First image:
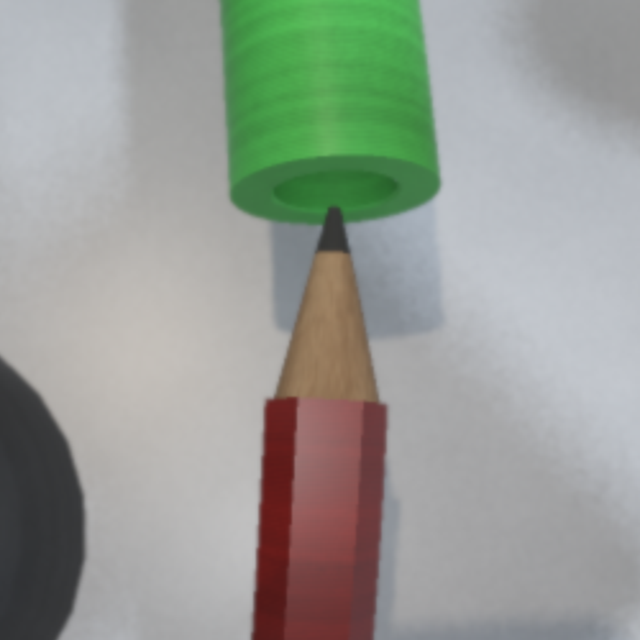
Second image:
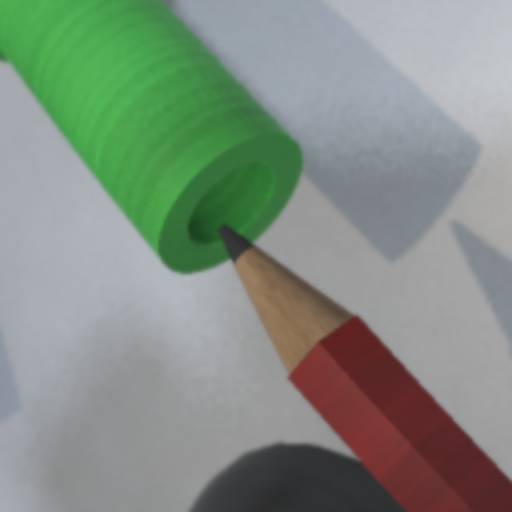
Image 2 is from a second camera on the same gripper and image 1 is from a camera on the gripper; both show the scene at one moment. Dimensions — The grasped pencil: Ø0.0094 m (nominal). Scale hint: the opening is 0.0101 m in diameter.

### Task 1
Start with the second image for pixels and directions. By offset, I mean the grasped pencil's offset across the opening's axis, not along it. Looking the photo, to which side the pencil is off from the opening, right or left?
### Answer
Left
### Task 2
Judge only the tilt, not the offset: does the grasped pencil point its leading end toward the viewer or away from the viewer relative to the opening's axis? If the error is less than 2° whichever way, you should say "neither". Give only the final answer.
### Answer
Toward
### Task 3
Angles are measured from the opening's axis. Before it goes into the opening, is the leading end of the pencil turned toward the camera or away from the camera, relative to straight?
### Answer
toward
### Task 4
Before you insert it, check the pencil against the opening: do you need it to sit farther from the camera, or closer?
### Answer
Farther
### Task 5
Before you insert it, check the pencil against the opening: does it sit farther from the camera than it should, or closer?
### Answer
Closer
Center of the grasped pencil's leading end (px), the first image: [334, 207]
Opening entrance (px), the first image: [335, 192]
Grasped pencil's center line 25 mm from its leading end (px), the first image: [319, 533]
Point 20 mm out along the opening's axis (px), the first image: [350, 439]
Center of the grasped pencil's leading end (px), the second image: [221, 227]
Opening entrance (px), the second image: [232, 206]
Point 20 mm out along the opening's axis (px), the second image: [369, 354]
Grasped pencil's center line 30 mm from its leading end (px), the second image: [443, 478]
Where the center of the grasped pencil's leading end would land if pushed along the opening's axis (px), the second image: [206, 210]
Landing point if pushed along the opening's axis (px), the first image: [332, 178]
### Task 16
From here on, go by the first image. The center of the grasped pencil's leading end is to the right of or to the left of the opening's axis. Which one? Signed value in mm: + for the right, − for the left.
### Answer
0
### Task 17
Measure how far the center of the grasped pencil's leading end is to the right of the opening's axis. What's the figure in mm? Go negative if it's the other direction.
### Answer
0
